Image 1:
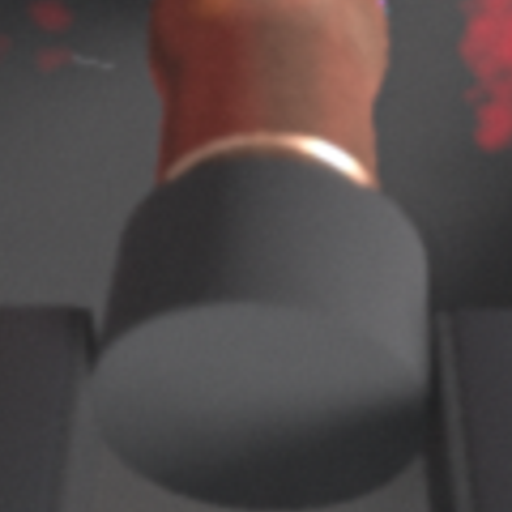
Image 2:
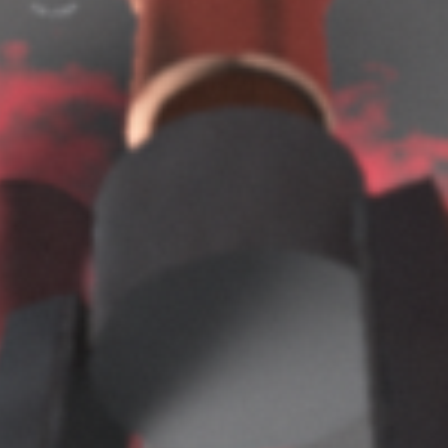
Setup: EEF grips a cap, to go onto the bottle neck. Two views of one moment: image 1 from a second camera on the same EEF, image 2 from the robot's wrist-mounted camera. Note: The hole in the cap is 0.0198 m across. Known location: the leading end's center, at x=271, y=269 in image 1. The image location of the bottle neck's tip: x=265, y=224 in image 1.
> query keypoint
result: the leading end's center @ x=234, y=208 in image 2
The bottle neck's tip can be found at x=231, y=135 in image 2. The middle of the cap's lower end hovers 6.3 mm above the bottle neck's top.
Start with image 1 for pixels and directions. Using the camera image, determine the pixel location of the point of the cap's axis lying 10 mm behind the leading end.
x=261, y=374

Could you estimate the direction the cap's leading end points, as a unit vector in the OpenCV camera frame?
[0.08, -0.72, 0.69]

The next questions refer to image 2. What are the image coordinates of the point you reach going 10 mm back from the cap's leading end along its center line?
x=242, y=314

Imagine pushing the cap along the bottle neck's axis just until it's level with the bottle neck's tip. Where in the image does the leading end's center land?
x=234, y=148

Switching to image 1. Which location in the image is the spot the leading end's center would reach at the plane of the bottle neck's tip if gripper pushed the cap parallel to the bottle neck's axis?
x=271, y=210

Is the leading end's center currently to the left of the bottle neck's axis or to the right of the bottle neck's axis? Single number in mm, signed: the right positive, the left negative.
0.5

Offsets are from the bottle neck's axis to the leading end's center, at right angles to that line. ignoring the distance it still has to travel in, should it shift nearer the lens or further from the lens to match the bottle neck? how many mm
further from the lens, 1.5 mm

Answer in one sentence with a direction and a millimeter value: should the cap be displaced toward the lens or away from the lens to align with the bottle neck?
It should be displaced 1.5 mm away from the lens.

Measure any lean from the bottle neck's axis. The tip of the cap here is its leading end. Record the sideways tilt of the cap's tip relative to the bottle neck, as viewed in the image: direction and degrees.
Right, 4°

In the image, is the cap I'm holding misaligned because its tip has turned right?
Yes
